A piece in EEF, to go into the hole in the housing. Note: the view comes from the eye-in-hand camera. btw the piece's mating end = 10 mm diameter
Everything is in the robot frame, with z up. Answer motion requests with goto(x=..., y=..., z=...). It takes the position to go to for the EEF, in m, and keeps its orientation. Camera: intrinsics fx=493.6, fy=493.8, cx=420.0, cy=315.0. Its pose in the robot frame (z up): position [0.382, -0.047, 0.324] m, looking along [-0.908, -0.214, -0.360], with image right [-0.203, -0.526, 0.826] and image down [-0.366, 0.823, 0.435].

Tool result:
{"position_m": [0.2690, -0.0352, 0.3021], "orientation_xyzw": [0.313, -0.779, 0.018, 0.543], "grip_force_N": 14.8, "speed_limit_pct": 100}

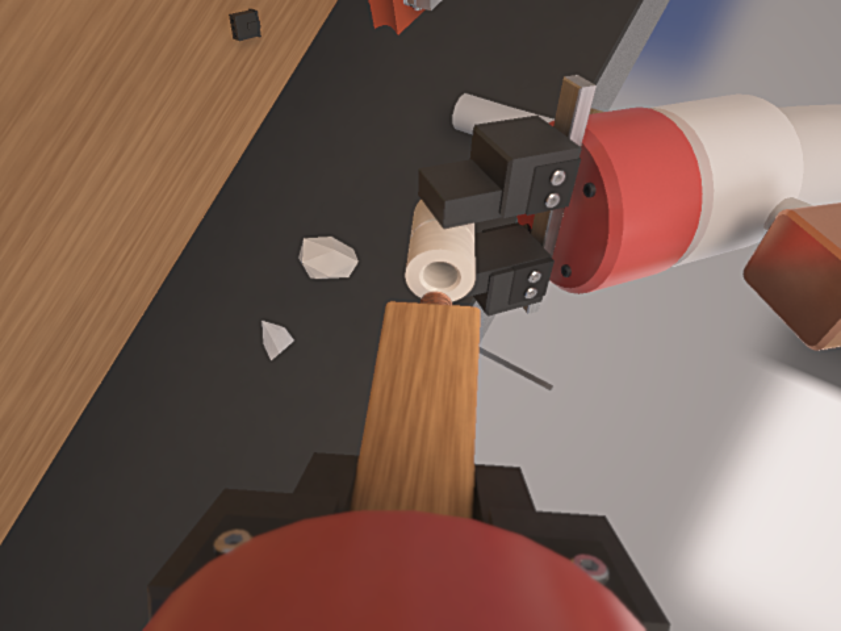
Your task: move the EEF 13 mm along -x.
goto(x=0.2560, y=-0.0352, z=0.3021)
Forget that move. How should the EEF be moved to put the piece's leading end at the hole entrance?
goto(x=0.2679, y=-0.0434, z=0.2983)
